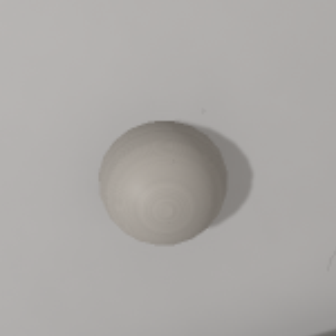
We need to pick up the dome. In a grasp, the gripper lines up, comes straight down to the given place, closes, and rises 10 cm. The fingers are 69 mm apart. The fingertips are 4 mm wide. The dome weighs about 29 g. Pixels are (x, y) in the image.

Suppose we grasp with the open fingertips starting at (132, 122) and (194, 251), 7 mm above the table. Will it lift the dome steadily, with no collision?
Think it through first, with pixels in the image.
Way in: clear.
The fingers overlap it by 22 mm from their tips.
Width at the pads: 54 mm
Once gripped, the pads press on it about 15° from head-on.
Weight: about 29 g
Center of mass: (163, 191), 1 mm horizontally from the middle of where it's gripped
The pads can hold that.
Answer: Yes.
